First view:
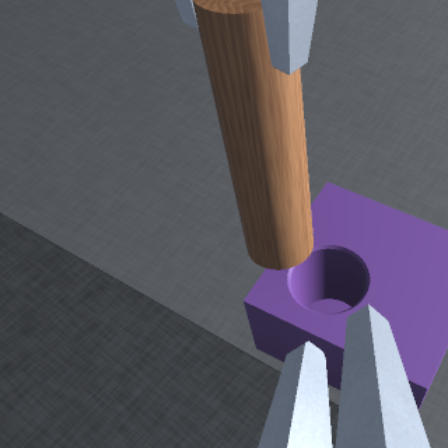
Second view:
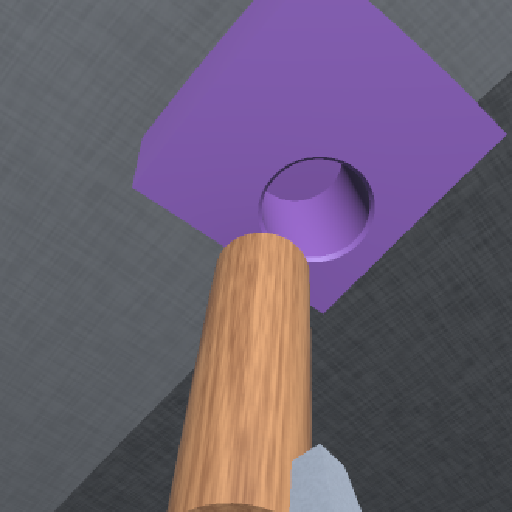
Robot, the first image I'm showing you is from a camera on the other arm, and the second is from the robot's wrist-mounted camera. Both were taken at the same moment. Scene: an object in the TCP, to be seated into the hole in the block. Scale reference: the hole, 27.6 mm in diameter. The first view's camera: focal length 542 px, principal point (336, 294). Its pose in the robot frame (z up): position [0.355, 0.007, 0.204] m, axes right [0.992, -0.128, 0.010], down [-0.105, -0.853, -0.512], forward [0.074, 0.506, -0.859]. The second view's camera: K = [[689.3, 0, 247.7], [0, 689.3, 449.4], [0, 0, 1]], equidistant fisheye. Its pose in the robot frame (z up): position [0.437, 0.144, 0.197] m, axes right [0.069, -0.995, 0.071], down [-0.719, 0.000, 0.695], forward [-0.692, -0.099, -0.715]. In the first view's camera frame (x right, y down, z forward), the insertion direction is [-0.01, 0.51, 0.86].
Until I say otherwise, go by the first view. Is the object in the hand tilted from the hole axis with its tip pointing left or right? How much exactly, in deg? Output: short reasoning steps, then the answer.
Tip at (280, 244)
50 mm back along its center line: (262, 124)
If it were straight, that would be at (266, 139)
The difference has a component of 3.5 px left
At about 3.53 px/mm, that's 3.5 / 3.53 = 1.0 mm
Its rear end leans asin(1.0 / 50) = 1° that way, so its tip points right
Answer: Right, 1°

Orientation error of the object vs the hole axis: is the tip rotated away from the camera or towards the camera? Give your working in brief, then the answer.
Tip at (280, 244)
50 mm back along its center line: (262, 124)
If it were straight, that would be at (266, 139)
The difference has a component of 16.4 px away from the camera
At about 2.48 px/mm, that's 16.4 / 2.48 = 6.6 mm
Its rear end leans asin(6.6 / 50) = 8° that way, so its tip points towards the camera
Answer: Towards

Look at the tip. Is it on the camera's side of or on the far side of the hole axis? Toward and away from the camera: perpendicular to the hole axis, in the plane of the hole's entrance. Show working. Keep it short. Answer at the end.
The first view: tip at (280, 244), hole at (328, 278)
The second view: tip at (262, 274), hole at (317, 211)
Let g be the gap along the axis, d the offset away from the first view's camera, and s the offset to the right in the first view
s ≈ -16.5 mm
In the first view it looks 12.2 mm out along the axis: 0.54 g + 0.84 d + 0.07 s = 12.2
In the second view it looks 10.3 mm out along the axis: 0.44 g - 0.42 d - 0.79 s = 10.3
Solving: g = 5.6 mm, d = 12.3 mm
Answer: Far side
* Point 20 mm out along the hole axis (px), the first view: (328, 245)
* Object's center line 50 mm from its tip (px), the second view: (250, 402)
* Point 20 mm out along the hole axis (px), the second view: (330, 247)
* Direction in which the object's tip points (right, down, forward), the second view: [0.06, -0.70, 0.71]
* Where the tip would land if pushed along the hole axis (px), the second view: (260, 264)
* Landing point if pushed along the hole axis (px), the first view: (281, 253)
